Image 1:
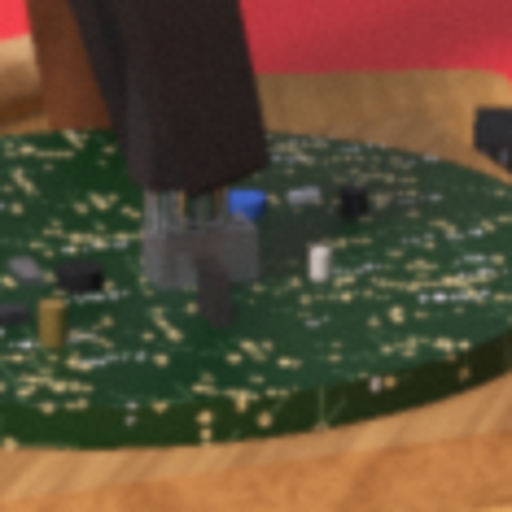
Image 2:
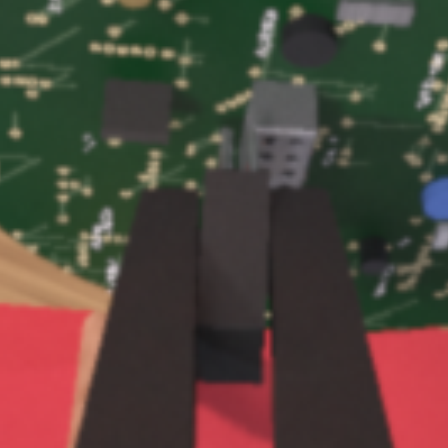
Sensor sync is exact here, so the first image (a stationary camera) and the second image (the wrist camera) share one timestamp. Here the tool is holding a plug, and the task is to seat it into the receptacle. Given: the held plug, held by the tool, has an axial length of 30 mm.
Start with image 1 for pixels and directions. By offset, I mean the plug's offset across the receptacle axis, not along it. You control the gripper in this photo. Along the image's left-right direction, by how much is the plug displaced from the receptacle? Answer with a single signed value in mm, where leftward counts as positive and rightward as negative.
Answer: +1.9 mm
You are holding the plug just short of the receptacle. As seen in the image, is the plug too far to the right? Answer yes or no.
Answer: No
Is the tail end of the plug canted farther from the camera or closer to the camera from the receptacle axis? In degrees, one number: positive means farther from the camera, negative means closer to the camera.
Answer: -2
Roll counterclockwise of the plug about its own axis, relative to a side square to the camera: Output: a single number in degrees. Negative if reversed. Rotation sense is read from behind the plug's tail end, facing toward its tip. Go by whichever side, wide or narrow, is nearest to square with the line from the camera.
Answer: 24
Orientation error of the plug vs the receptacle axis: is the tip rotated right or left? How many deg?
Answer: 1° left
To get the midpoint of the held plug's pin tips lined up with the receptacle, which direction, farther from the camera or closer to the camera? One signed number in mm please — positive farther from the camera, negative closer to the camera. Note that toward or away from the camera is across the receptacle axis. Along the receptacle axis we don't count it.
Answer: 6.4
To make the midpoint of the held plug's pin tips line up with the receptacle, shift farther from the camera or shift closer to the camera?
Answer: Farther
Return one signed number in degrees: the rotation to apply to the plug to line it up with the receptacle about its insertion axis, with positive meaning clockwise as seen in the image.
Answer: 7
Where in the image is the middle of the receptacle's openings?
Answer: (200, 223)
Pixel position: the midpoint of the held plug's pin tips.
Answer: (187, 226)
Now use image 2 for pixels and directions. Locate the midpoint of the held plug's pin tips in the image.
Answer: (239, 156)
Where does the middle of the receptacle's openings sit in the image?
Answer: (277, 165)
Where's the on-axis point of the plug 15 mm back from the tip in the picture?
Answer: (235, 253)
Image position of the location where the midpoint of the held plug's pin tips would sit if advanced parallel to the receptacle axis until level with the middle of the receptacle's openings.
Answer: (239, 146)
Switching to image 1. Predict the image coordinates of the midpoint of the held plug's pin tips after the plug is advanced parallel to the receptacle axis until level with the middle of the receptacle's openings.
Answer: (187, 236)
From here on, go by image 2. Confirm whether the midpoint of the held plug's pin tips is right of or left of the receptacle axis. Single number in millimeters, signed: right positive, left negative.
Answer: -5.0
